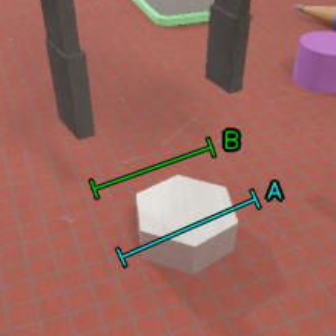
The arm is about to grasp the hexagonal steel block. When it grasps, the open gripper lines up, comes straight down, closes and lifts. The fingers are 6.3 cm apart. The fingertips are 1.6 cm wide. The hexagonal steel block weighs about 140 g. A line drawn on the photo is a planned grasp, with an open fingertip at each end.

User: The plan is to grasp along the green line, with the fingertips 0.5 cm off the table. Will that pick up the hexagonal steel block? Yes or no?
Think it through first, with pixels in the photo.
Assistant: Open fingertips: (94, 189) and (211, 147)
Way in: clear.
Between the pads: nothing. They close 1.4 cm to the side of it.
Answer: No
